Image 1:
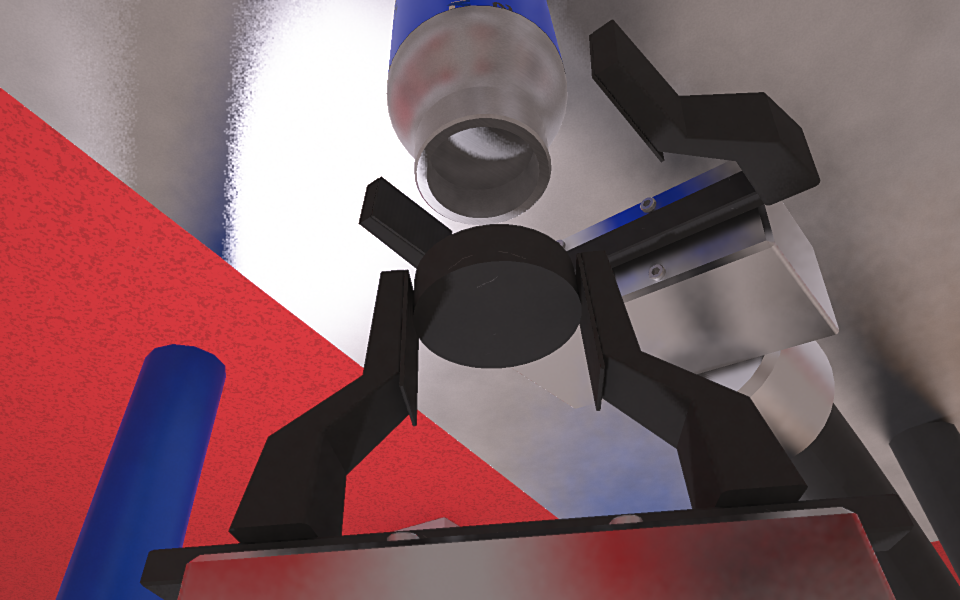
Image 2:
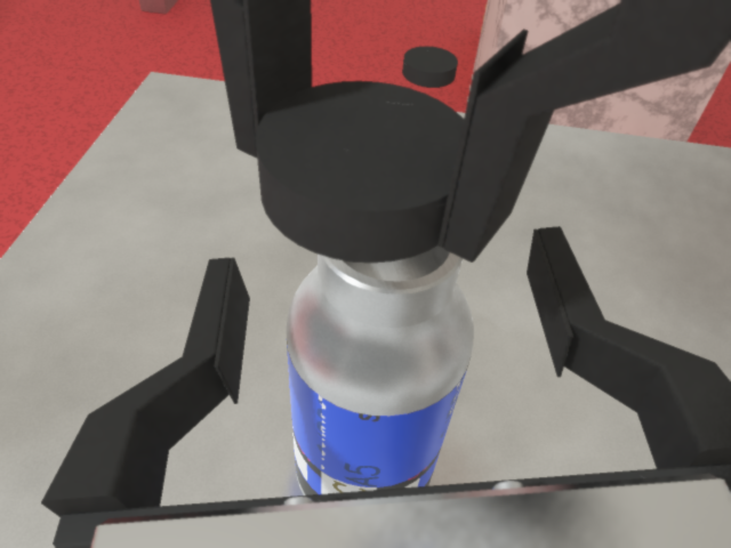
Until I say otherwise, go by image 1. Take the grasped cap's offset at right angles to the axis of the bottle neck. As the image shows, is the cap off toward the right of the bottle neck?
Yes
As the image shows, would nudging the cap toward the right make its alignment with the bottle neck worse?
Yes
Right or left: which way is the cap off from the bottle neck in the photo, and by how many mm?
Right, 0.6 mm
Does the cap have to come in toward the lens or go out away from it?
in
